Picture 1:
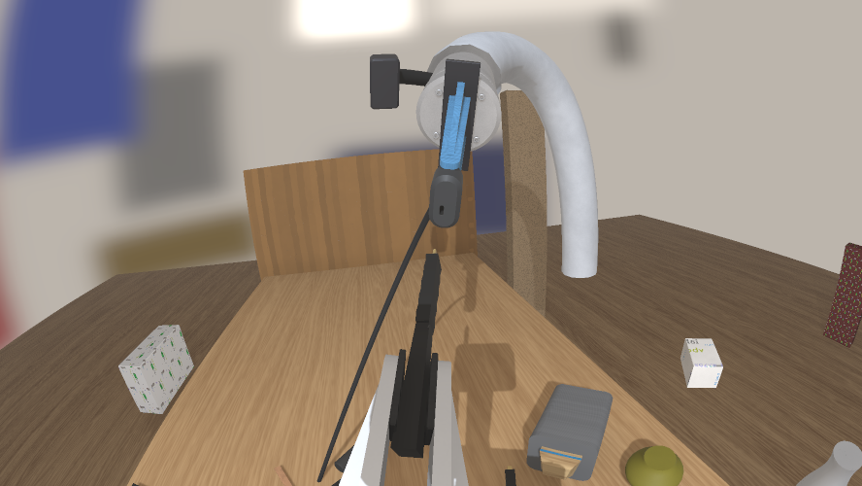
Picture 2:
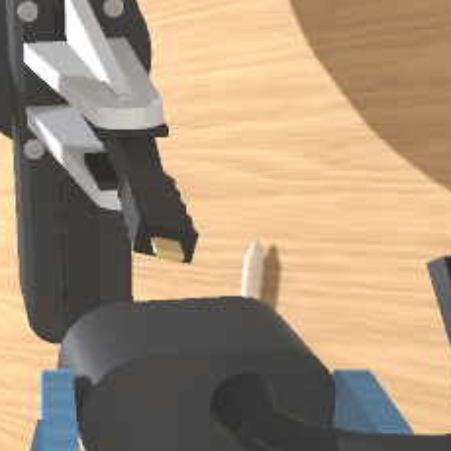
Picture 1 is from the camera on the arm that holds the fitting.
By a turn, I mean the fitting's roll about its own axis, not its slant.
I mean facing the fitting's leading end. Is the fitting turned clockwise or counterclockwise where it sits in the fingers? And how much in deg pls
Clockwise, 15°

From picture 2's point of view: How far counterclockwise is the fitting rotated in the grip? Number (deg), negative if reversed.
-15

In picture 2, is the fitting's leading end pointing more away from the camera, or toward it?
Toward
